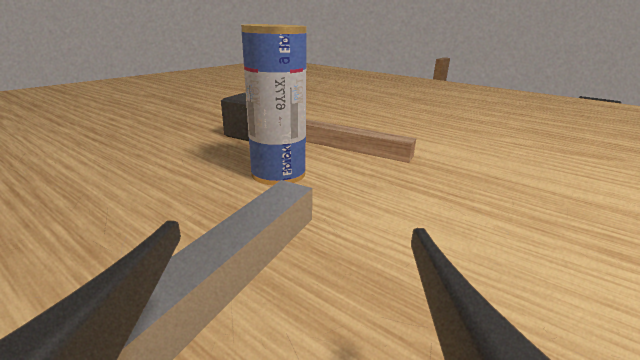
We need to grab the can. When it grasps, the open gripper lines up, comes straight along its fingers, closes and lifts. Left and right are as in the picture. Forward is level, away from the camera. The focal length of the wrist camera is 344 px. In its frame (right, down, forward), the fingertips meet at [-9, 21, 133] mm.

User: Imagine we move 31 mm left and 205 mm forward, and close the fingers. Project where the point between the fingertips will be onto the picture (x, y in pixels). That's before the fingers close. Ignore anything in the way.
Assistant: [276, 104]

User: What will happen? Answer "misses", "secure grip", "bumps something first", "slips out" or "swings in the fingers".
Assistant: secure grip
